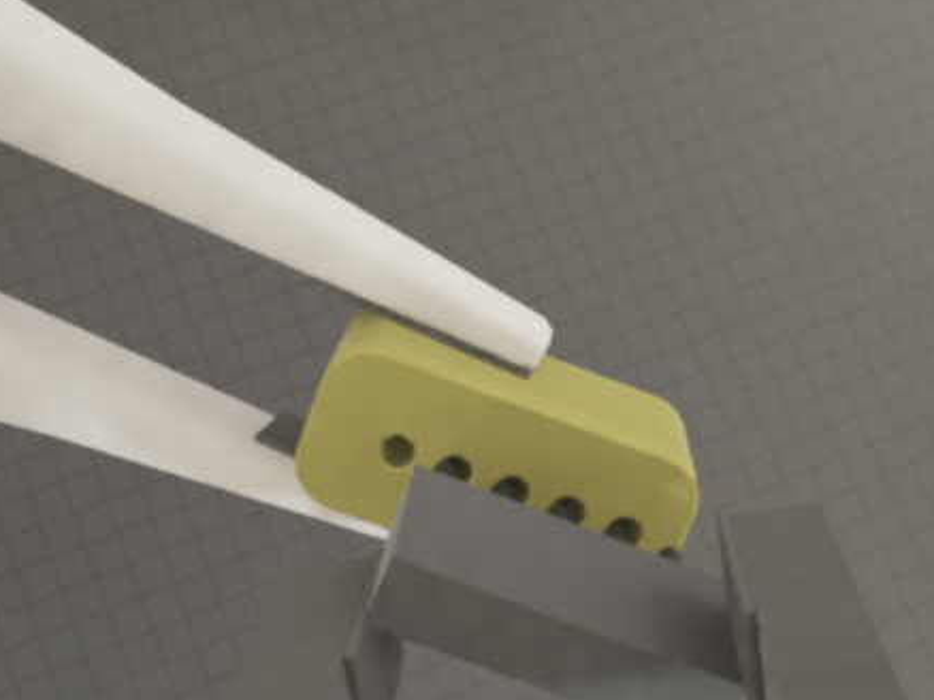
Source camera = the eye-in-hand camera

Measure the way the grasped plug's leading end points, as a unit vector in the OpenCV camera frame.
[0.02, -0.27, 0.96]

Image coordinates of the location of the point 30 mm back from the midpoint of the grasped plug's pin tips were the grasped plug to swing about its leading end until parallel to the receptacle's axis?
[556, 633]

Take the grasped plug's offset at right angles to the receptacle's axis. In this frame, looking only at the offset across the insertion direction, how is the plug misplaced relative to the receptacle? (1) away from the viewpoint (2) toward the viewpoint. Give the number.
1

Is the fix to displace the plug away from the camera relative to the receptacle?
No

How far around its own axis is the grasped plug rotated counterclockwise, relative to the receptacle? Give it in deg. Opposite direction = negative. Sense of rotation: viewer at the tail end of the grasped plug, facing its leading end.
-1

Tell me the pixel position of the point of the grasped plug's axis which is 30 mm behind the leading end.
[556, 633]

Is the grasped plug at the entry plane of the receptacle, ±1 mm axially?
Yes

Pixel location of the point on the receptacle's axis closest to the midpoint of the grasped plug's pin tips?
[511, 494]

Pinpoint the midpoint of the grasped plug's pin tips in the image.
[557, 515]

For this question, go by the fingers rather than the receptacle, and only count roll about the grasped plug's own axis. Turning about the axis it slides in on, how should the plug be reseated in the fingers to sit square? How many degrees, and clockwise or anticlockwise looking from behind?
30 degrees anticlockwise

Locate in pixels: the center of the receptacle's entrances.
[511, 494]

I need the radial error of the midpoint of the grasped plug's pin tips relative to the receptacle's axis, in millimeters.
6.7 mm
